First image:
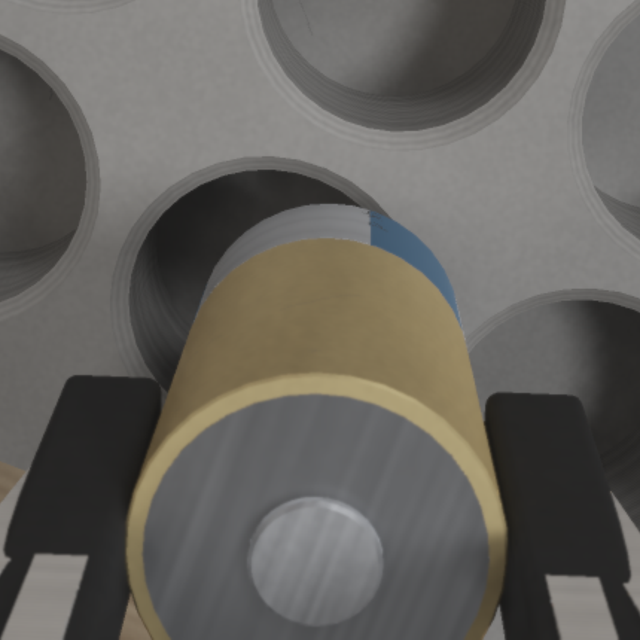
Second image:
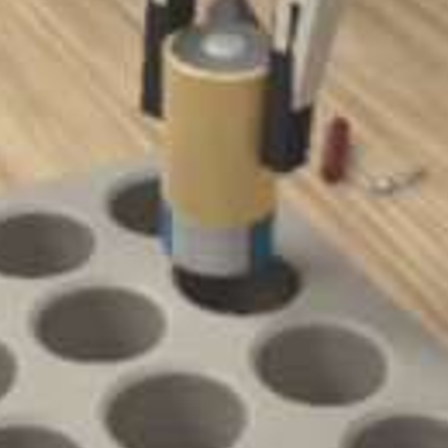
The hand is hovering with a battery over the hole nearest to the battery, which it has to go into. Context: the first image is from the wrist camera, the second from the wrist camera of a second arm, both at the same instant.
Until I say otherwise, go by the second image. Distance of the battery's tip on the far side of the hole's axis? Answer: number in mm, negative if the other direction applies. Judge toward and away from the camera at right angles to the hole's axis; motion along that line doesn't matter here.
4.3
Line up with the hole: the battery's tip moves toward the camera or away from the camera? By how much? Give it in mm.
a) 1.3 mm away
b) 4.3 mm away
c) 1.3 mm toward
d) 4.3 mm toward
d
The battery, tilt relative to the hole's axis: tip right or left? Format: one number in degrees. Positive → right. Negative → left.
-1
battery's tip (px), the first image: (329, 329)
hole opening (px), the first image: (265, 309)
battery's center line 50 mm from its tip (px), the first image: (315, 557)
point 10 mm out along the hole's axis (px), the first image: (260, 339)
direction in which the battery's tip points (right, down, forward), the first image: [0.03, -0.23, 0.97]
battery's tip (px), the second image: (218, 244)
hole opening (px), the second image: (239, 274)
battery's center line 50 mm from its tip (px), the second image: (225, 48)
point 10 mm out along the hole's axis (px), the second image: (240, 239)
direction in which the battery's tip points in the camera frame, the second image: [-0.06, 0.79, 0.60]
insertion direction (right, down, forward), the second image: [-0.05, 0.80, 0.60]
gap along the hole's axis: 5.4 mm
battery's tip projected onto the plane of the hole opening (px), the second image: (218, 263)
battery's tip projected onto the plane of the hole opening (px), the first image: (329, 314)
